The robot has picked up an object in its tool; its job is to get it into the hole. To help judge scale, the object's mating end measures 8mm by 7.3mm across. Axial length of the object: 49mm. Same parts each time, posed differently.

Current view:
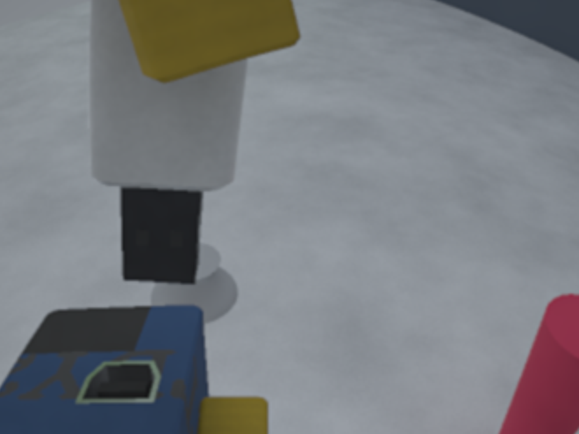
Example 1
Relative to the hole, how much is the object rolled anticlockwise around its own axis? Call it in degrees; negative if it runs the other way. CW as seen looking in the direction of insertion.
2

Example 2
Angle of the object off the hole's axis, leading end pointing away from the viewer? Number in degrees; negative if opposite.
10
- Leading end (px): (163, 266)
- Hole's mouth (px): (121, 381)
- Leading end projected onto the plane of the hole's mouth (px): (175, 379)

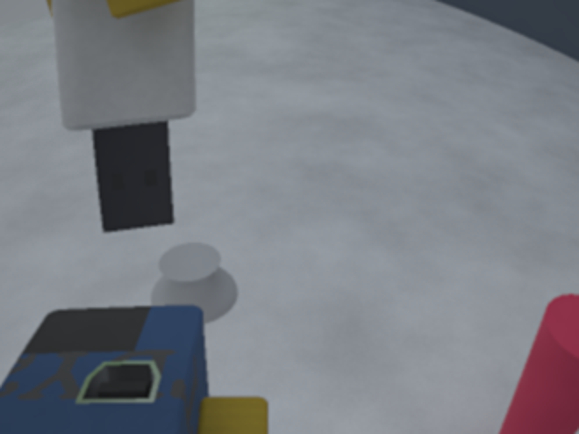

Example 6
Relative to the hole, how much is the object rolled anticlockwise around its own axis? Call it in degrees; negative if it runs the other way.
15

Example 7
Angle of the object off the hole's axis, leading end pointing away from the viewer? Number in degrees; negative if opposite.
0
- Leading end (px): (137, 219)
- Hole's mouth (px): (121, 381)
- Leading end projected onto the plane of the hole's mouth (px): (154, 365)
